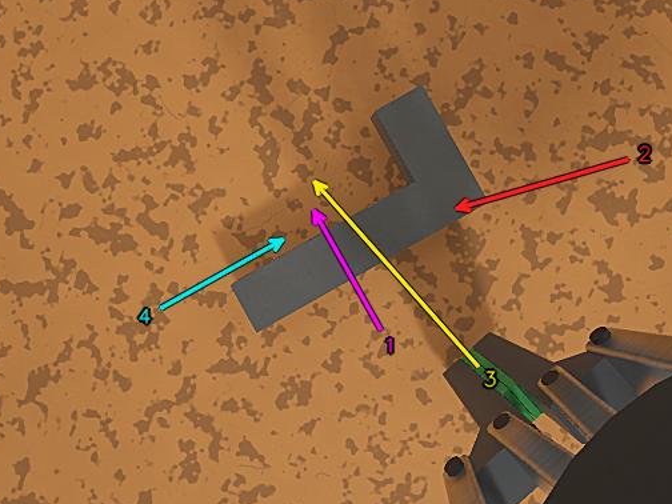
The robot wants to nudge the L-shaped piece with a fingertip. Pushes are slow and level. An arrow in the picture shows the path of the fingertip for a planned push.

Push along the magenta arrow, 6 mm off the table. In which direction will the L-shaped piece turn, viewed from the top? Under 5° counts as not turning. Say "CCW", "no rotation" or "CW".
CW

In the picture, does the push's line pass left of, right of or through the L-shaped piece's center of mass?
Left of it

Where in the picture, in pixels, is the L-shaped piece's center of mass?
(370, 217)

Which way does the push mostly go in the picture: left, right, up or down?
up
